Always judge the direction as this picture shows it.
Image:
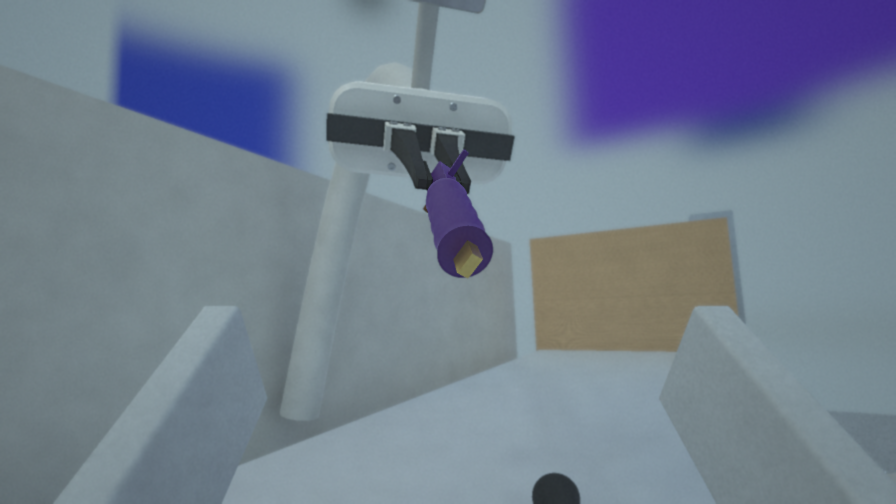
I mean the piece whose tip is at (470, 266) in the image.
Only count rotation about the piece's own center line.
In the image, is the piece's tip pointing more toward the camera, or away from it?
Toward
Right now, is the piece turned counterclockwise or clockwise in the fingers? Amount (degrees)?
Clockwise, 27°
